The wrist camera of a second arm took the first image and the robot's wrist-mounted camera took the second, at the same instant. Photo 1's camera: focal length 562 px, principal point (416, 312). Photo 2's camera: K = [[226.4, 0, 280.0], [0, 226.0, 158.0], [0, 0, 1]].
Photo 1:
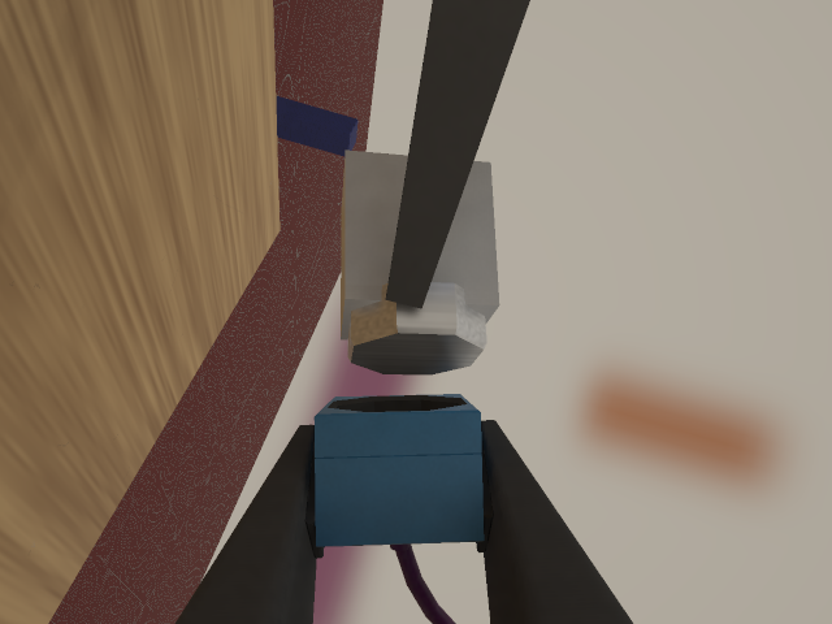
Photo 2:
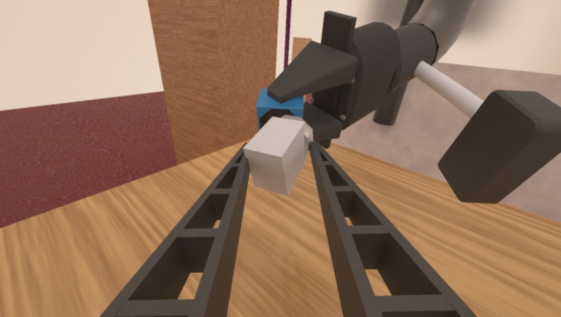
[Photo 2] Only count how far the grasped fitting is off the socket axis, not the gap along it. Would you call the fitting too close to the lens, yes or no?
Yes

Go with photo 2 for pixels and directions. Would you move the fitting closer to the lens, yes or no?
No

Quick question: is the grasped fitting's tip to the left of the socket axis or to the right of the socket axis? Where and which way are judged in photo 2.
Right
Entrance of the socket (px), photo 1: (397, 402)
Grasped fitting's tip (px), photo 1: (415, 356)
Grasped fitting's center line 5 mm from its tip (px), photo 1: (415, 332)
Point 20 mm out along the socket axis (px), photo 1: (395, 308)
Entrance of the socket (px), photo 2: (279, 126)
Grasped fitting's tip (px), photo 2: (294, 132)
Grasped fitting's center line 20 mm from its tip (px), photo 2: (281, 151)
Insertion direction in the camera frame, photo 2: [0.08, -0.71, 0.70]
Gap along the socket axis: 10 mm
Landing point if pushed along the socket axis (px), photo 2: (295, 122)
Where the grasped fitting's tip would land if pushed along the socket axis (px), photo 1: (416, 408)

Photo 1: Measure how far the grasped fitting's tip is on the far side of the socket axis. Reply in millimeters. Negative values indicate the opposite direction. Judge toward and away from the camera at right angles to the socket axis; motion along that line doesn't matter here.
-11

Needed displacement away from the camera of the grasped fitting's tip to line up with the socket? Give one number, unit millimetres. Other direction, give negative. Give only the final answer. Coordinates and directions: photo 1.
+11
